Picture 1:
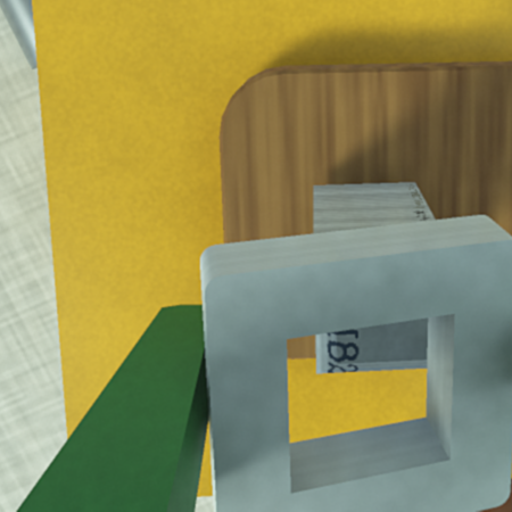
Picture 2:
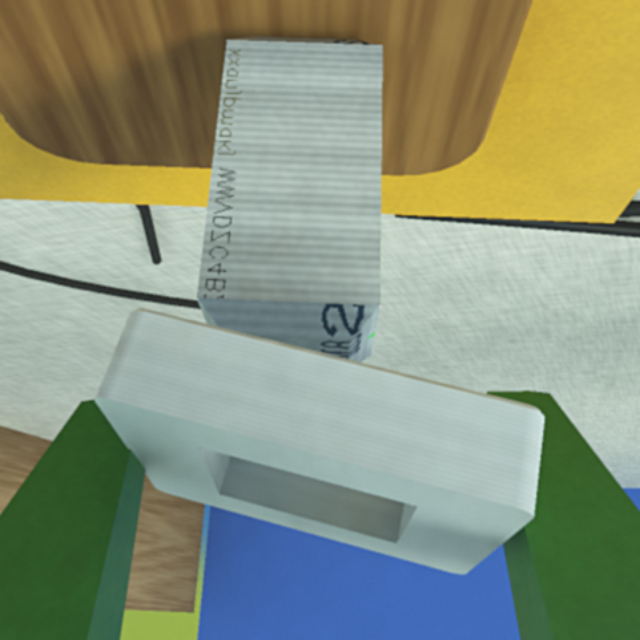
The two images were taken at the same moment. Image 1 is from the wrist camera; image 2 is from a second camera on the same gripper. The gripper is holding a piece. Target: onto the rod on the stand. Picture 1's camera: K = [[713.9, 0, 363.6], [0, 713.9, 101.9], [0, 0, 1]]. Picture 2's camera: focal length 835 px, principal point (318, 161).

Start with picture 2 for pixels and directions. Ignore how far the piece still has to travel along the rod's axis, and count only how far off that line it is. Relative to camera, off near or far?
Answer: Near
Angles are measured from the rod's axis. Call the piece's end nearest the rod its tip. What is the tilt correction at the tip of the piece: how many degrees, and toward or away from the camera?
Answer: 4° toward the camera
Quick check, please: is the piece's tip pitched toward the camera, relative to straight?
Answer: No
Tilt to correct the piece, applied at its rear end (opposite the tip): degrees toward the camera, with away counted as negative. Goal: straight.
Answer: -4°
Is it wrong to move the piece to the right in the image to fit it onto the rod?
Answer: Yes
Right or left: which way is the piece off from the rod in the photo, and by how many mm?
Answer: Right, 3.0 mm
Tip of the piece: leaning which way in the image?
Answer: Right
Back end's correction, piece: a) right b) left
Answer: a
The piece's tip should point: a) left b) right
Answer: a
